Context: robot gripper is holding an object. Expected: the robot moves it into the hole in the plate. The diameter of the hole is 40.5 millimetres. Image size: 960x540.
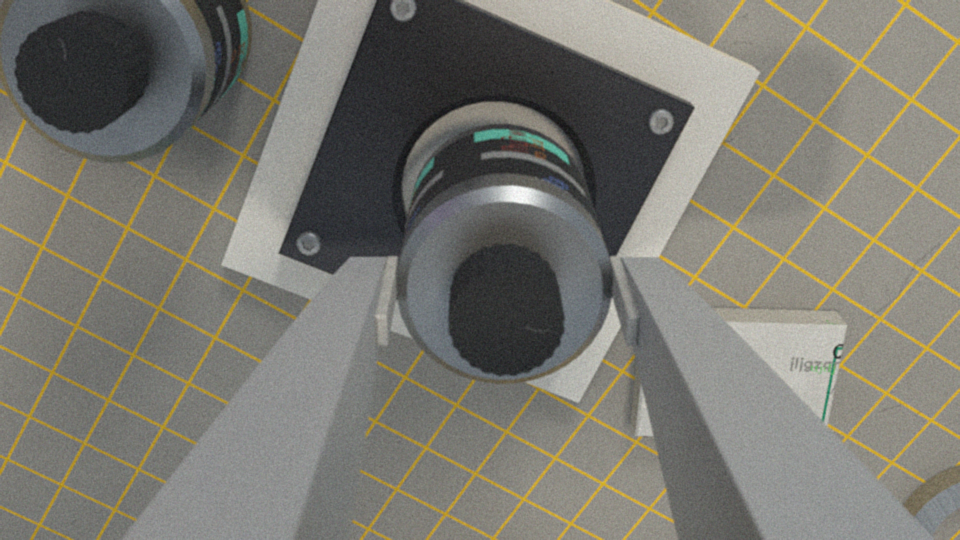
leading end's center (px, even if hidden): x=499, y=207
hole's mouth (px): x=494, y=195
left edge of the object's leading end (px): x=421, y=212
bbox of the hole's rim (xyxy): [401, 104, 586, 280]
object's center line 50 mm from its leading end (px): x=505, y=309
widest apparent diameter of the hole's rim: 186 px
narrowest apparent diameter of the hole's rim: 176 px
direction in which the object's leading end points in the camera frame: [0.00, -0.39, 0.92]
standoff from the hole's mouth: 6.7 mm
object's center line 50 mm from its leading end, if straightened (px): x=506, y=308
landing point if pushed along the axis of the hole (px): x=499, y=197

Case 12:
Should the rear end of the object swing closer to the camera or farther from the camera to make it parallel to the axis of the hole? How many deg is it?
0 deg

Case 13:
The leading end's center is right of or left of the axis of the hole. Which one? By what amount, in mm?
right, 1.1 mm

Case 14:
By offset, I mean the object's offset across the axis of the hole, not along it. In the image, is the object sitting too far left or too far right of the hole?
Right

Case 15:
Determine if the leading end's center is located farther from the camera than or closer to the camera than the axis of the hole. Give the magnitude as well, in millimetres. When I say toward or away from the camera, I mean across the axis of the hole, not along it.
farther, 0.5 mm
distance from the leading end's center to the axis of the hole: 1.2 mm
